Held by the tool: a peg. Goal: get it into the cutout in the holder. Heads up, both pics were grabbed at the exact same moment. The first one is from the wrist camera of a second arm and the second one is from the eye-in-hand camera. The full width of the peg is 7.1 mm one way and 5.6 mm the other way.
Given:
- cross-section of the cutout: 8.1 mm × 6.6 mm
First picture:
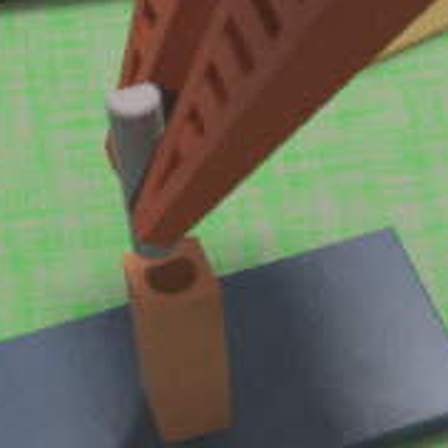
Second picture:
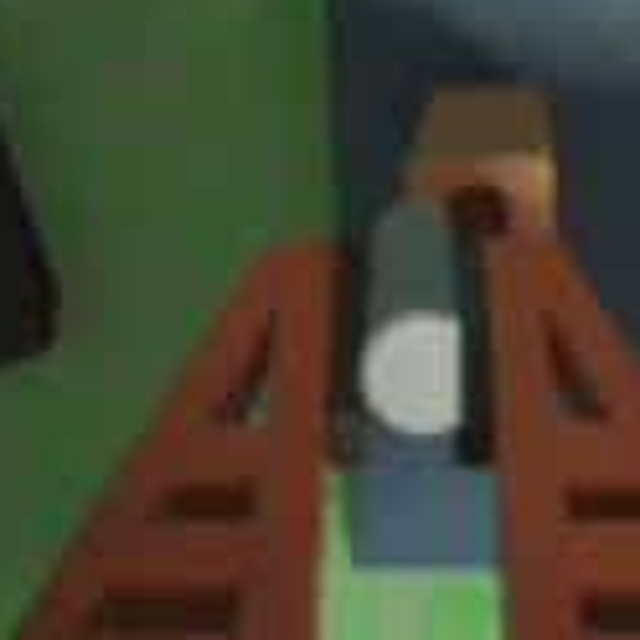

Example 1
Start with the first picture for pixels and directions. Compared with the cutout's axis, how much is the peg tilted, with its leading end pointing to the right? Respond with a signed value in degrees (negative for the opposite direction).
1.1
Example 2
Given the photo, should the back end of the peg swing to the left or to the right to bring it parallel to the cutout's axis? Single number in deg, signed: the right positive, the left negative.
1.1
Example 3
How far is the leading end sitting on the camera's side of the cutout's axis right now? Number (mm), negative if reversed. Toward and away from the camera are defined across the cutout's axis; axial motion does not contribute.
4.7
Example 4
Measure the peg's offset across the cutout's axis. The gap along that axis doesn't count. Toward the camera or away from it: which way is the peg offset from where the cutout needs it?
Toward
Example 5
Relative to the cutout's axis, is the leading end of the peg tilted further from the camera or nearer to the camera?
Nearer
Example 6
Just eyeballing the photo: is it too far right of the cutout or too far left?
It's too far left.
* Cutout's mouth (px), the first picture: (171, 273)
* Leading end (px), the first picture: (155, 244)
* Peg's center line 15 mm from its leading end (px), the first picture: (142, 161)
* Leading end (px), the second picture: (419, 242)
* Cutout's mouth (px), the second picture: (481, 230)
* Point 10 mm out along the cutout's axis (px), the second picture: (477, 267)
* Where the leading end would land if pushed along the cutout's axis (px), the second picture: (430, 201)
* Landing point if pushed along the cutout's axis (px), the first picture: (163, 298)
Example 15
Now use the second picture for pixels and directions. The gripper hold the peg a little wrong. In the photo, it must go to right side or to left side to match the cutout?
Right side
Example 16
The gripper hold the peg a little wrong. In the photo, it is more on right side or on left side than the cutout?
Left side
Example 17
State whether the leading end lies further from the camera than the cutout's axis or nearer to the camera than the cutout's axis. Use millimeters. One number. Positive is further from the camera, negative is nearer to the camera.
-1.7
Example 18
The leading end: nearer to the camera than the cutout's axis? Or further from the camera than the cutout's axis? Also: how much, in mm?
1.7 mm nearer
